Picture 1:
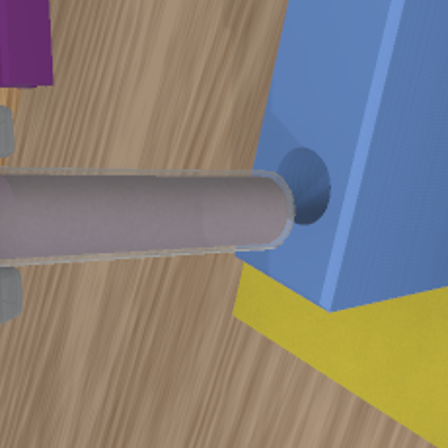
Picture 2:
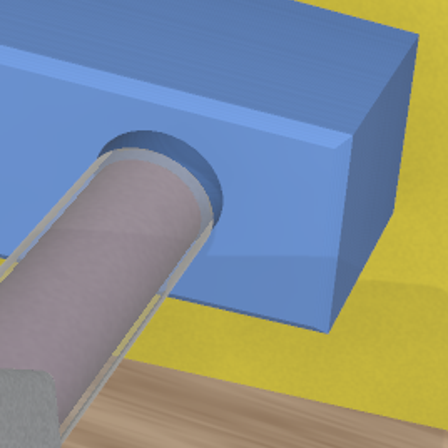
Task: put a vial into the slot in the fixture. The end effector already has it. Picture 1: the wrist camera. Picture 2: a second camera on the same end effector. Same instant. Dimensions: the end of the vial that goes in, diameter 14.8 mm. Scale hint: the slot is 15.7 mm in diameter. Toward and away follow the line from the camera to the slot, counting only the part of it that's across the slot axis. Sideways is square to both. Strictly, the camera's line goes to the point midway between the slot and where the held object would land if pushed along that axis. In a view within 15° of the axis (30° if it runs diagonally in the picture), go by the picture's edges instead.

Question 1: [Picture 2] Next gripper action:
Swing the vial's rear end 5 degrees nearer to the camera, pivoting on its tip. Shift the vial 5 mm further from the camera. Then guide it straight in.
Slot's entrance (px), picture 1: (302, 186)
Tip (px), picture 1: (272, 210)
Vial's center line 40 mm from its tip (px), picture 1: (58, 215)
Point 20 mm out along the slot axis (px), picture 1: (219, 191)
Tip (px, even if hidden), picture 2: (152, 200)
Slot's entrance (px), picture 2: (158, 188)
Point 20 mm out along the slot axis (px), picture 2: (96, 260)
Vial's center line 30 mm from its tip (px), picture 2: (40, 340)
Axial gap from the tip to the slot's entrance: 11 mm
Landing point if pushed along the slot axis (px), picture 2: (183, 165)
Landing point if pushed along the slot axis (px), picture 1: (313, 206)

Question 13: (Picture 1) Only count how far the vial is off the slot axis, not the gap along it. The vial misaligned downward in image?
Yes
